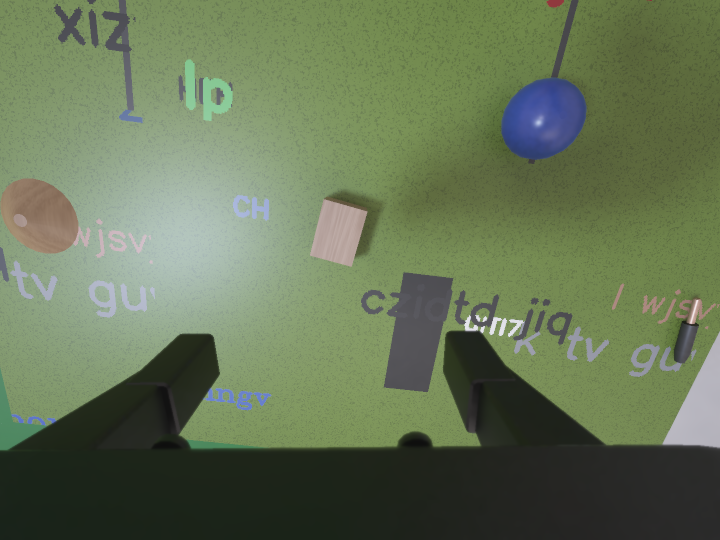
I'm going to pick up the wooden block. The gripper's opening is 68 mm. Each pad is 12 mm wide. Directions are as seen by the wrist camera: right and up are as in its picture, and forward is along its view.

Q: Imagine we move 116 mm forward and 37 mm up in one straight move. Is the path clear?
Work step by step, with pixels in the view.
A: Path of the gripper's tip: (330, 353) to (347, 252)
Height above the table: 115 mm to -7 mm
After 115 mm, a finger hits the table at (277, 245).
Answer: No.

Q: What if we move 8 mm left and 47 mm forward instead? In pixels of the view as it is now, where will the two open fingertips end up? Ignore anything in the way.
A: (245, 327) and (398, 325)

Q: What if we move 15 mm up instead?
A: (217, 303) and (443, 300)

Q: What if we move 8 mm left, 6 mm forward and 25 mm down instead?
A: (200, 428) and (413, 426)

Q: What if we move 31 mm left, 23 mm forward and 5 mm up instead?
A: (159, 326) and (342, 323)
